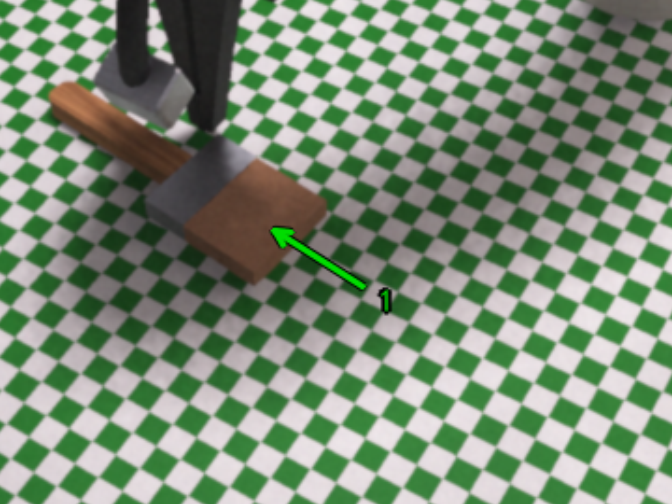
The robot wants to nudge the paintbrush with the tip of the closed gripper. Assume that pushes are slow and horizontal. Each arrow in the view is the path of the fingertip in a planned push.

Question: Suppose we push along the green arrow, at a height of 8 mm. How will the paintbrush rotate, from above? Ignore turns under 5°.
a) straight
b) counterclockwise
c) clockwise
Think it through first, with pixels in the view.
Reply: The push goes from (362, 286) to (274, 230).
In the view, it goes mostly left.
The center of mass is at (194, 181).
The push's line passes through the center of mass.
Pushing left, through the center of mass, slides it with almost no turn.
Answer: a
